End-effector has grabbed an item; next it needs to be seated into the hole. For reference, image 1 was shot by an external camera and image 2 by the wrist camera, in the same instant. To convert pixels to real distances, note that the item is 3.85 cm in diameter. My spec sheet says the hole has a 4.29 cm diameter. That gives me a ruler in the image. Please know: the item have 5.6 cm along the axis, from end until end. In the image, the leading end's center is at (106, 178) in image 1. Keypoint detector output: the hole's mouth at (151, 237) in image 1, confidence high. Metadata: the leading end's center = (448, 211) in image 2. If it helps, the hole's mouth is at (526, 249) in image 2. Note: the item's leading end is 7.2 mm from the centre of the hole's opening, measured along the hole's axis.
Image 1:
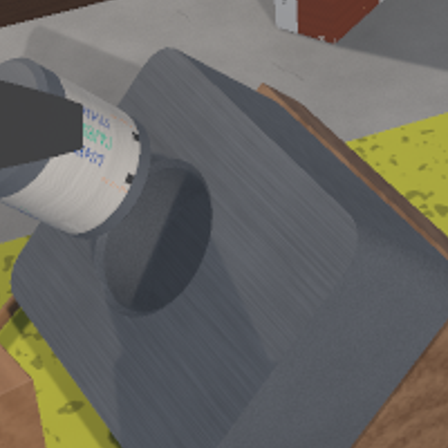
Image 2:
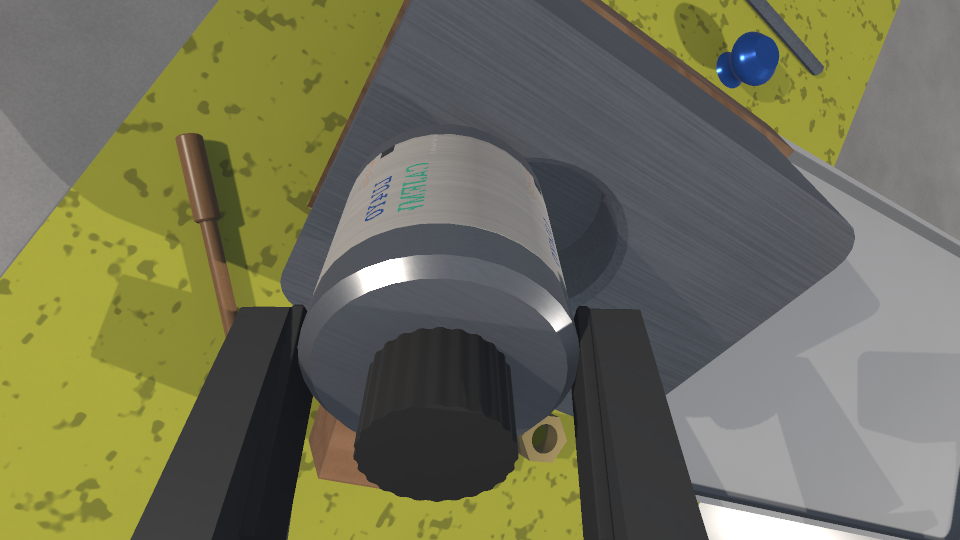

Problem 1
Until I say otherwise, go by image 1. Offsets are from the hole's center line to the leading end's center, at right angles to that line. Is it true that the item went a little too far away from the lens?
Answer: Yes

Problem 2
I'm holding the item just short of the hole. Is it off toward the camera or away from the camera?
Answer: It's off away from the camera.

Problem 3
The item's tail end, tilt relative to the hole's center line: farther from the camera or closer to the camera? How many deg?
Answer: closer, 1°
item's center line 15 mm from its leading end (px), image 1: (69, 159)
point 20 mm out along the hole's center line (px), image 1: (100, 215)
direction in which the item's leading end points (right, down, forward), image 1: [0.69, 0.31, 0.66]
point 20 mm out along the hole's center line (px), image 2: (532, 308)
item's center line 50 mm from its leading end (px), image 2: (438, 413)
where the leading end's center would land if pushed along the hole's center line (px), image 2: (449, 193)
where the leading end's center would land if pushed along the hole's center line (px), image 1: (124, 186)

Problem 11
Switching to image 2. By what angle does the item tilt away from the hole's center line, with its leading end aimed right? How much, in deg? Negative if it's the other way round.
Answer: -1

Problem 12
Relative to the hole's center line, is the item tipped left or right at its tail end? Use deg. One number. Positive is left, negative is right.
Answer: -1

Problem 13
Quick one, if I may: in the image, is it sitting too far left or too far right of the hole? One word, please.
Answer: left

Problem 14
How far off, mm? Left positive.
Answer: 16.6 mm
